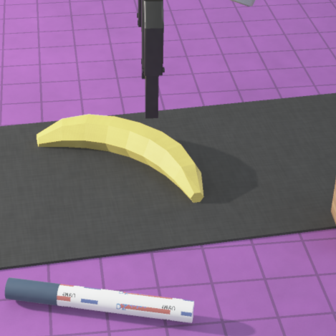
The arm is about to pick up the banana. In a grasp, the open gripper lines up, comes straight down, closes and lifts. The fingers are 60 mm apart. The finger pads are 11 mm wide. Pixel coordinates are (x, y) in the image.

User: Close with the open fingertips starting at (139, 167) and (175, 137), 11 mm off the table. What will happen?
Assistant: It's held firmly, and lifts cleanly.
